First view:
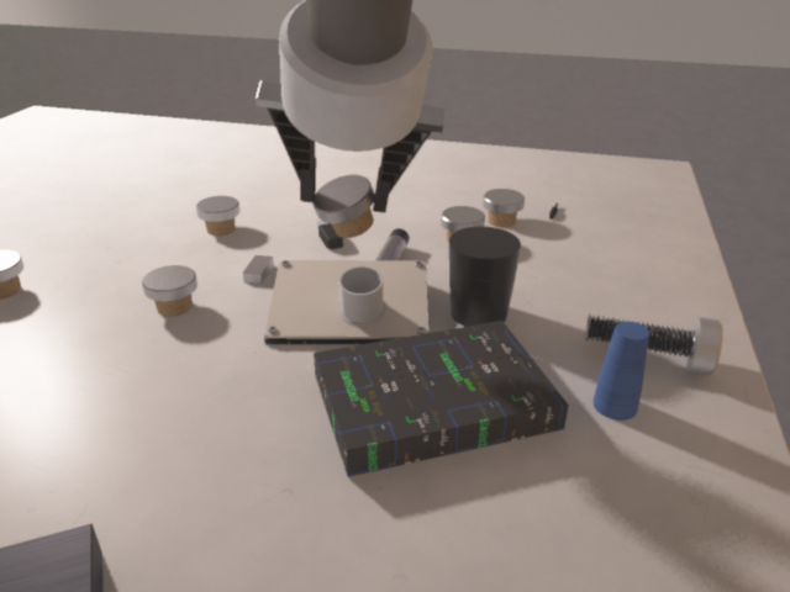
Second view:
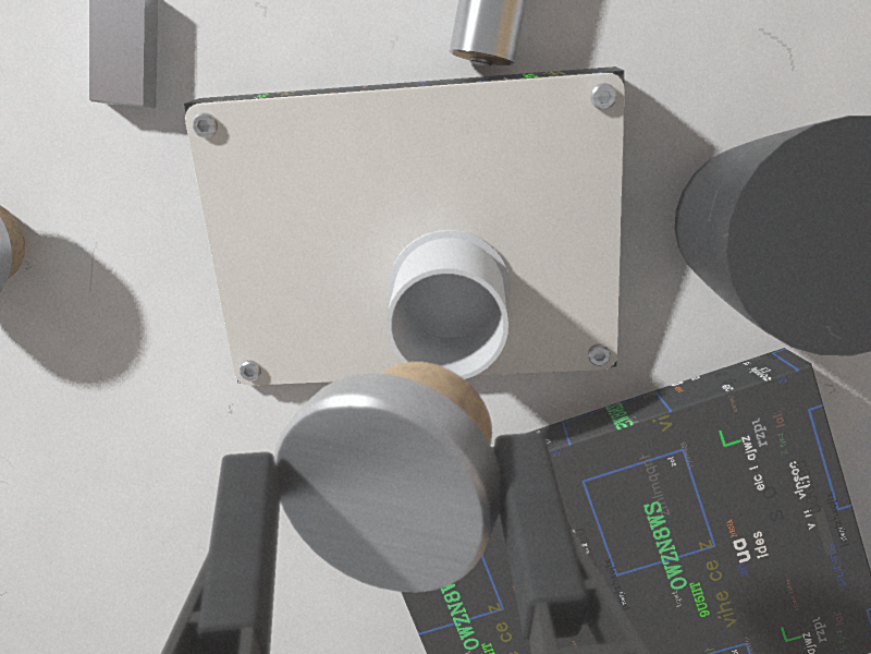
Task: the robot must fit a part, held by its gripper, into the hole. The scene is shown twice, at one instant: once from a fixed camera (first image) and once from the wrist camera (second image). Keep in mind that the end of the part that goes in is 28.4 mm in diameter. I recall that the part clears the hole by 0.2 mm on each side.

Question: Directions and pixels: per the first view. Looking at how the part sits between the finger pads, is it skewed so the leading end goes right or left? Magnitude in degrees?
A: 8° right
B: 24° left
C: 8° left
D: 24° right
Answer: D
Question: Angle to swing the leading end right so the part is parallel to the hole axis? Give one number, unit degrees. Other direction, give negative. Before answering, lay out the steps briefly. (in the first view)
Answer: Leading end at [354, 224]
20 mm back along its center line: [344, 201]
If it were straight, that would be at [353, 199]
The difference has a component of 8.9 px left
At about 1.56 px/mm, that's 8.9 / 1.56 = 5.7 mm
Its back end leans asin(5.7 / 20) = 17° that way, so its leading end points right
Answer: -17
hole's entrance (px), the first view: [361, 280]
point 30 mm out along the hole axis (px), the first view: [359, 247]
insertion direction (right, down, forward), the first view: [0.00, 0.74, 0.68]
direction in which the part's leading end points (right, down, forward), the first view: [0.28, 0.70, 0.66]
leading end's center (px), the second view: [427, 421]
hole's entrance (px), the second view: [447, 326]
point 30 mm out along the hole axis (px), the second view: [443, 379]
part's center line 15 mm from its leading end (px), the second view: [400, 463]
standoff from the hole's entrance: 48.7 mm
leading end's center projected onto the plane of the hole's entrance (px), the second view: [436, 327]
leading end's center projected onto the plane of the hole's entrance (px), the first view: [357, 280]
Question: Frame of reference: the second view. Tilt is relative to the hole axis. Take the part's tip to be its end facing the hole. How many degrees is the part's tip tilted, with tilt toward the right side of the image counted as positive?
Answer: 16°
